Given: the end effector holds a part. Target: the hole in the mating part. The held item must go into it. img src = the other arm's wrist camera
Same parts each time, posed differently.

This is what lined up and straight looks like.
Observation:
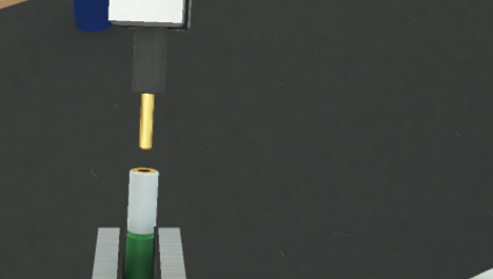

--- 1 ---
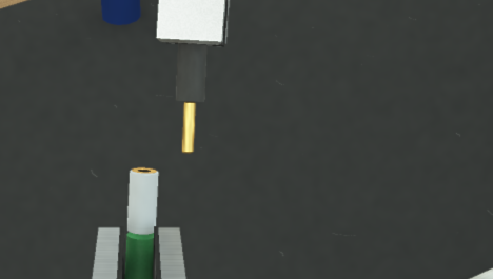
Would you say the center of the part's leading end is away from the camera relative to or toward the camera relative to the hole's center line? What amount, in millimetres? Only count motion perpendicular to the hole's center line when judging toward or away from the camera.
away, 21 mm
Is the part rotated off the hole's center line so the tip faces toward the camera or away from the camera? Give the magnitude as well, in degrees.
toward, 3 deg

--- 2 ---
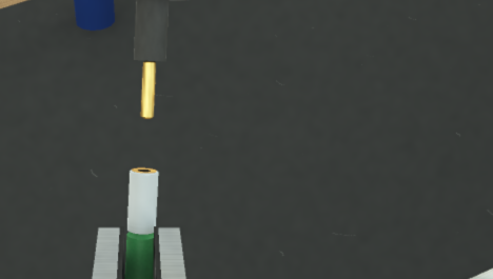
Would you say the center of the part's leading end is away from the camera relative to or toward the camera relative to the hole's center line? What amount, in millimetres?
0 mm
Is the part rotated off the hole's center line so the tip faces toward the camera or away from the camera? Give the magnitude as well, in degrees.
0 deg

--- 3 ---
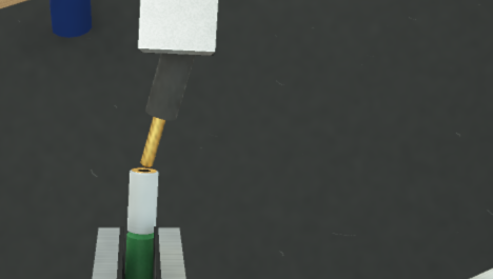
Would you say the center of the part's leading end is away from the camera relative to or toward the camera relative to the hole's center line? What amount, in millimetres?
away, 4 mm
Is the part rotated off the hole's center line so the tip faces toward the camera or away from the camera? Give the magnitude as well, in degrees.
away, 12 deg

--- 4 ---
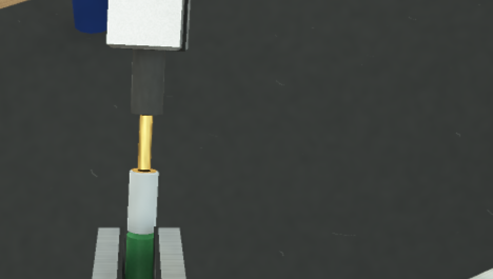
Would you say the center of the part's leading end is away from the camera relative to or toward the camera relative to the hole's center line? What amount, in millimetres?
0 mm
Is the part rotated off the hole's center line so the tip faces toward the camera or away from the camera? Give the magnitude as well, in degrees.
0 deg

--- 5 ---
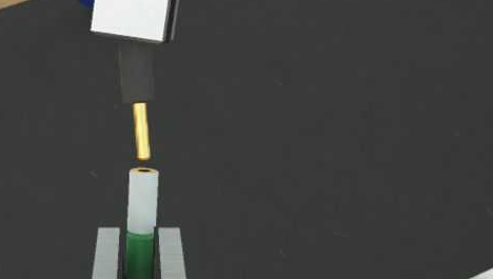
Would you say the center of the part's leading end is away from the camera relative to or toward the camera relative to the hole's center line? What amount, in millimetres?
toward, 2 mm
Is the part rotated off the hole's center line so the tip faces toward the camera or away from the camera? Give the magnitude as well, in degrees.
toward, 6 deg

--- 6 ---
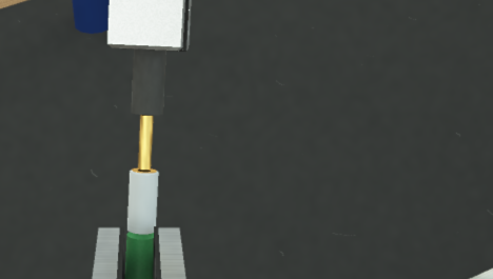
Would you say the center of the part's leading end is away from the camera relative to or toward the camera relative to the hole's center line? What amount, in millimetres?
0 mm
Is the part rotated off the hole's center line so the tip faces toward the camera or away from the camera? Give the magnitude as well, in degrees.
0 deg
